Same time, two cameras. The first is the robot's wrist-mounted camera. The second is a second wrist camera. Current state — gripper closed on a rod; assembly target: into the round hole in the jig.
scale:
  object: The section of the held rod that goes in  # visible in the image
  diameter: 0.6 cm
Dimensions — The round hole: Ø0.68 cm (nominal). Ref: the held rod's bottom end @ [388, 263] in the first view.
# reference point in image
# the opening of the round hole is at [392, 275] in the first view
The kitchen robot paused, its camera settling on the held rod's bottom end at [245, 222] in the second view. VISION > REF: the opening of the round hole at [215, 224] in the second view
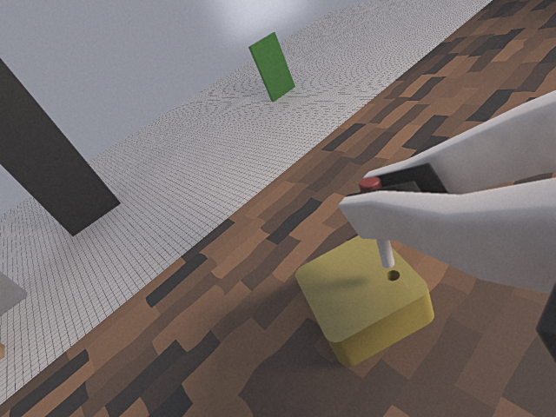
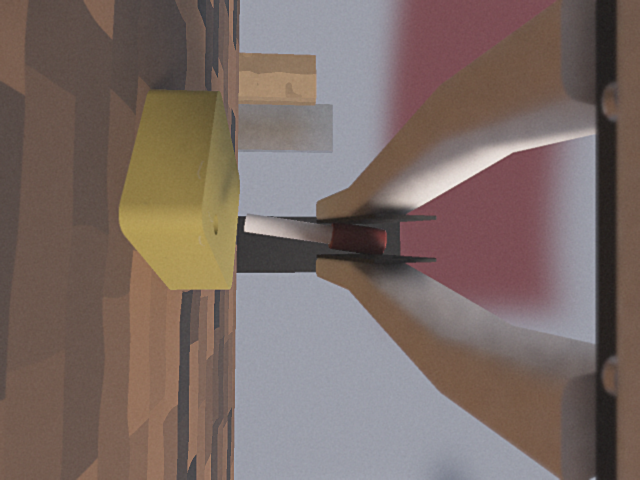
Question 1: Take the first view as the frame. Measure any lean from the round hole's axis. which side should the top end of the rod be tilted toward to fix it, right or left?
left
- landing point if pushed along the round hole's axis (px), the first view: [392, 276]
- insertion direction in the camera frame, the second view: [-1.00, 0.00, -0.07]
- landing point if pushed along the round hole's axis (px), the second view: [215, 222]
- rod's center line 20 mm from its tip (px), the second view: [307, 231]
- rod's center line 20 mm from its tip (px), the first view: [380, 230]
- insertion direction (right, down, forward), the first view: [0.38, 0.75, 0.54]
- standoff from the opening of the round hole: 9.6 mm
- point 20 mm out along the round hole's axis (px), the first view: [384, 248]
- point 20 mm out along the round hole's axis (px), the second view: [278, 224]

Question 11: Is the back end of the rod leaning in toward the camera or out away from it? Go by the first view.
away

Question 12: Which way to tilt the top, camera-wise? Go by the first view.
Toward the camera.
